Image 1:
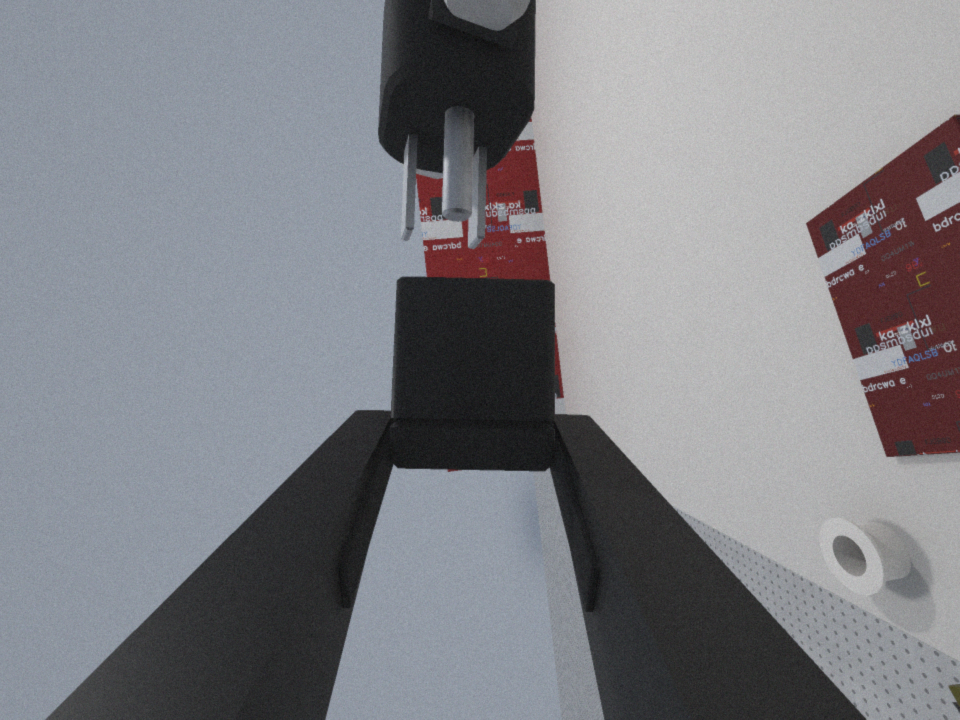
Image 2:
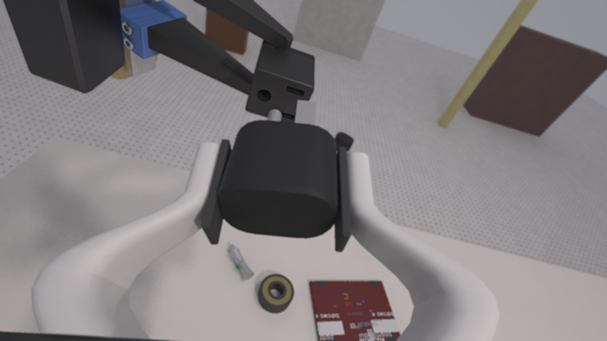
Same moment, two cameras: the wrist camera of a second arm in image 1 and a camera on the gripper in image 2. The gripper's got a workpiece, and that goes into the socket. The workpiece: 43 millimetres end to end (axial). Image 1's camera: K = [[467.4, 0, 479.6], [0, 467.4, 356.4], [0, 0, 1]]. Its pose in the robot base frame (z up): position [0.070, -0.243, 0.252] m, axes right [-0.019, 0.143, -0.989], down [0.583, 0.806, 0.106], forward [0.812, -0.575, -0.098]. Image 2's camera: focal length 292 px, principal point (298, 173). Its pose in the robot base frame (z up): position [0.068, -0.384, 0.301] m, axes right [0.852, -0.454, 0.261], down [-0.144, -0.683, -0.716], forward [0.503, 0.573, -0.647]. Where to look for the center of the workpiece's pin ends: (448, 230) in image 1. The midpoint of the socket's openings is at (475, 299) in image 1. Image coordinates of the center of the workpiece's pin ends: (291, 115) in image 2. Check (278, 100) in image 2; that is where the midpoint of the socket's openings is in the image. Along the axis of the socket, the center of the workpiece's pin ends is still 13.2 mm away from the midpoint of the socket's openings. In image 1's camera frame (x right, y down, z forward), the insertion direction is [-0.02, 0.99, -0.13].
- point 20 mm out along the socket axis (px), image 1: (478, 178)
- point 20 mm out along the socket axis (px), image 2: (273, 133)
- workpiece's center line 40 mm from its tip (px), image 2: (278, 206)
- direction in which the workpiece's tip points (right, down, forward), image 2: [0.07, -0.75, 0.65]
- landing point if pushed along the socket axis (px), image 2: (293, 94)
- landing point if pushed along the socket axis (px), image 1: (446, 305)
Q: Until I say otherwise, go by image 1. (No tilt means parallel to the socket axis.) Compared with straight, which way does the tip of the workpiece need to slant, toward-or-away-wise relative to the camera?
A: Toward the camera
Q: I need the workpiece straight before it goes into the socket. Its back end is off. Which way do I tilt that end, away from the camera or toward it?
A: Away from the camera.
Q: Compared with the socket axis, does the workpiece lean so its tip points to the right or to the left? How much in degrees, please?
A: 0°
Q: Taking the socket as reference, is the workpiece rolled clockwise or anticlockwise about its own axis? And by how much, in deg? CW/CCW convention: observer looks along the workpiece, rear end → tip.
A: anticlockwise, 16°
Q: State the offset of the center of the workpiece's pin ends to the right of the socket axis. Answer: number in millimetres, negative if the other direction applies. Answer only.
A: -4.7
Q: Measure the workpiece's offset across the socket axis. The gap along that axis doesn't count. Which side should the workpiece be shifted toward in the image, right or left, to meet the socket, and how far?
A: Right, 4.7 mm
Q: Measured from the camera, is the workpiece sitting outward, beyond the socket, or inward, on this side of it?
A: Outward
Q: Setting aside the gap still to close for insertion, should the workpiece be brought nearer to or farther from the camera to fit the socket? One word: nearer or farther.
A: nearer
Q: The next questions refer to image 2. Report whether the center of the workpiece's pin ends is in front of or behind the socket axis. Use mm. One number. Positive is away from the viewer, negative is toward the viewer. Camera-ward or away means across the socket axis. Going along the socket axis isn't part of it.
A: -3.9
